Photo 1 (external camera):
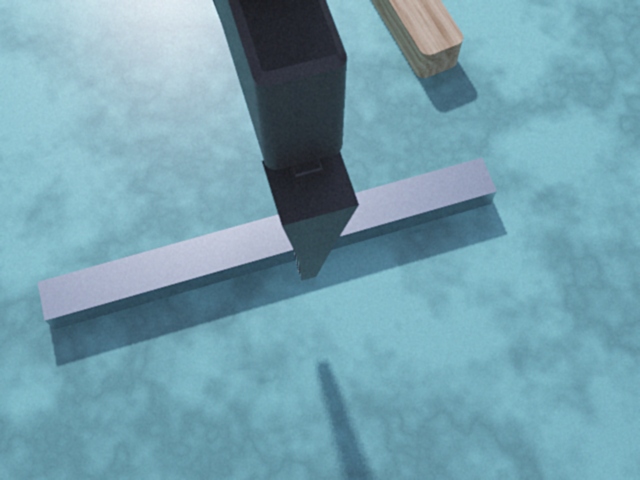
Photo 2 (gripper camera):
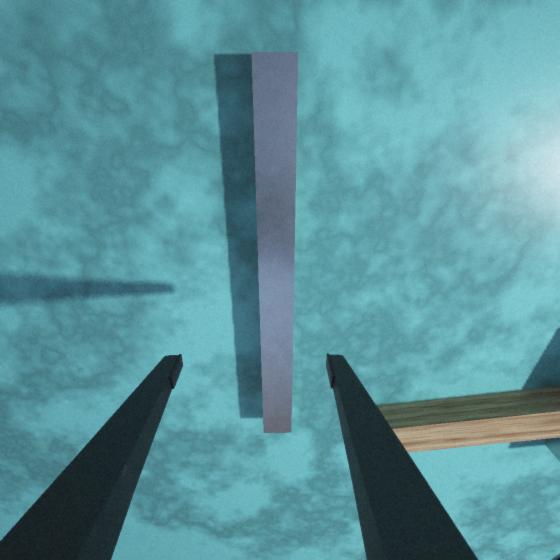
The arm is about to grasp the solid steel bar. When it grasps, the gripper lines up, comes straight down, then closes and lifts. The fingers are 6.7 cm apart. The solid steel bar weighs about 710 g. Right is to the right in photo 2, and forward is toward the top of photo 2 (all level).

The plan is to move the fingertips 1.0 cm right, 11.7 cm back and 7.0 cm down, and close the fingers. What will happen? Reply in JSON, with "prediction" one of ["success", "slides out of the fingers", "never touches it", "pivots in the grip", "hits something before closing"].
{"prediction": "pivots in the grip"}

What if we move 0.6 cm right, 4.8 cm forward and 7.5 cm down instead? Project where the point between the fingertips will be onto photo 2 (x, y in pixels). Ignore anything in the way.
(269, 219)

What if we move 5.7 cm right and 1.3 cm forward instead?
(379, 335)

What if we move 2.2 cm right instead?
(301, 359)

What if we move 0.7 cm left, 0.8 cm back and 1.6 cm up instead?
(237, 397)

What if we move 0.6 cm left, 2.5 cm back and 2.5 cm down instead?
(248, 367)

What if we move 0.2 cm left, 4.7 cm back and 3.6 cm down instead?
(256, 383)

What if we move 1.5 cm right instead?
(286, 359)
